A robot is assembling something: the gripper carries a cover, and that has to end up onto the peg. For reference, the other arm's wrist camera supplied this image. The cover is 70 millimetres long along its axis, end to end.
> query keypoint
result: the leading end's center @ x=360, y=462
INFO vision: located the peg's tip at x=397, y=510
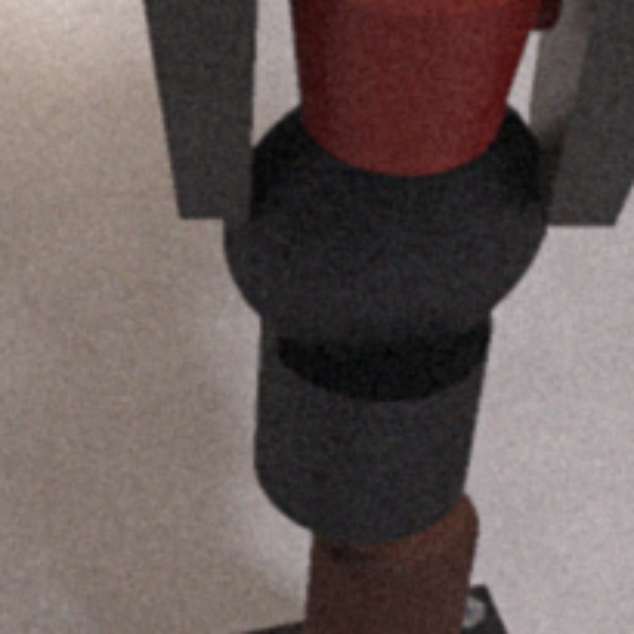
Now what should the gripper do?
Shift the cover 5.0 mm right and 2.6 mm to the far side. Then slide it straight on.
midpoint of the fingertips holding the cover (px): x=391, y=175
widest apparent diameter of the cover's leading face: 215 px
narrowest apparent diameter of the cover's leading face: 159 px
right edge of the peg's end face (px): x=464, y=519
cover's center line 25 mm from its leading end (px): x=378, y=303
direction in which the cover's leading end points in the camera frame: [-0.02, 0.64, 0.77]

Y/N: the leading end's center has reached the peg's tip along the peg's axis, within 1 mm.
no
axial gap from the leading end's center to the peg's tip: 10.8 mm
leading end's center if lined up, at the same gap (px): x=405, y=450
